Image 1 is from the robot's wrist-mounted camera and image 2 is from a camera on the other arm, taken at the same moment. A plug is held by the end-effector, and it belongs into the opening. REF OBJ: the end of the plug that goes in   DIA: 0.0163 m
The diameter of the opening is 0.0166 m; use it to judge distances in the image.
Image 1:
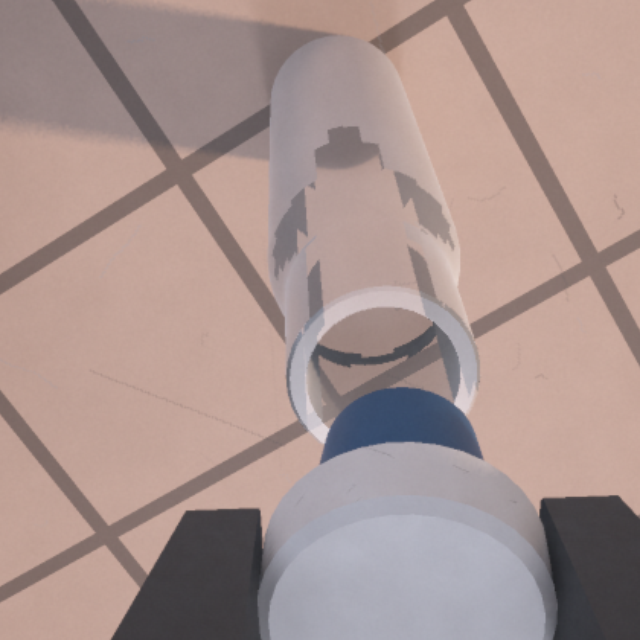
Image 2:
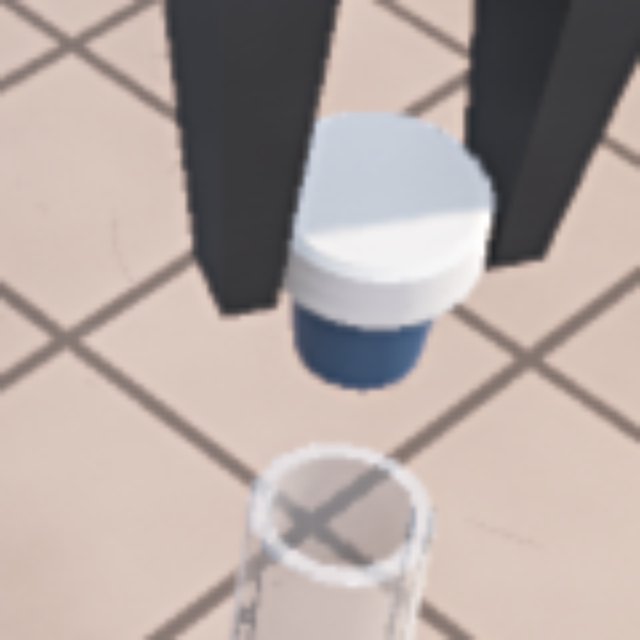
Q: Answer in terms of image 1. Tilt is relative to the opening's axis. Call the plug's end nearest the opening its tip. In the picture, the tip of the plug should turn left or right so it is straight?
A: left

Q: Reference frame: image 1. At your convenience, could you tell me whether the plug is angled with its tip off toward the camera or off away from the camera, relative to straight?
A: Toward

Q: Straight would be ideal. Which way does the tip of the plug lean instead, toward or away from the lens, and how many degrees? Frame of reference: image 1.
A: Toward the lens, 5°

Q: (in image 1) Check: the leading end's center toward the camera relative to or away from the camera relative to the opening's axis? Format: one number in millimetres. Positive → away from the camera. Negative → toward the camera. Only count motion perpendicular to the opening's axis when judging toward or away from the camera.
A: -3.5

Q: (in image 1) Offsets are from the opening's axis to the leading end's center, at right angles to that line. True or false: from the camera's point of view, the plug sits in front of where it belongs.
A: True

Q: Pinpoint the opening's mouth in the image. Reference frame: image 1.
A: [383, 378]

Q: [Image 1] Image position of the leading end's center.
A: [400, 452]

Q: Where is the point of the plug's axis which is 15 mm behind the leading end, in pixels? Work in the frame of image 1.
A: [403, 554]

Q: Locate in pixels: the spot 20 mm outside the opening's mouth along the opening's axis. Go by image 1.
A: [398, 468]

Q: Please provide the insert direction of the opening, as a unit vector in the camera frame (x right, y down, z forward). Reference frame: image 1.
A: [0.00, -0.46, 0.89]

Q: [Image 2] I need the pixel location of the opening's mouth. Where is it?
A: [342, 510]

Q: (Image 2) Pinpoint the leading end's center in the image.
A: [357, 339]

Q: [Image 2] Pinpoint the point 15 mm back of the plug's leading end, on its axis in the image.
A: [370, 246]

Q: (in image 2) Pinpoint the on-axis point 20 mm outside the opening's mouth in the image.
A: [364, 385]

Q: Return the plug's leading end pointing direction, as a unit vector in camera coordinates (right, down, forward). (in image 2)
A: [-0.03, 0.62, 0.78]

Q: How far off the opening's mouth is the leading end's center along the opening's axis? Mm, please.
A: 23.5 mm

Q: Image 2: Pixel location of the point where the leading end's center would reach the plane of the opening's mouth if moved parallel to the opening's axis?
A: [331, 488]

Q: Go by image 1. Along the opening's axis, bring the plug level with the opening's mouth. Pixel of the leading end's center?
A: [382, 348]

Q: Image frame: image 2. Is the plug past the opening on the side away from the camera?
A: Yes
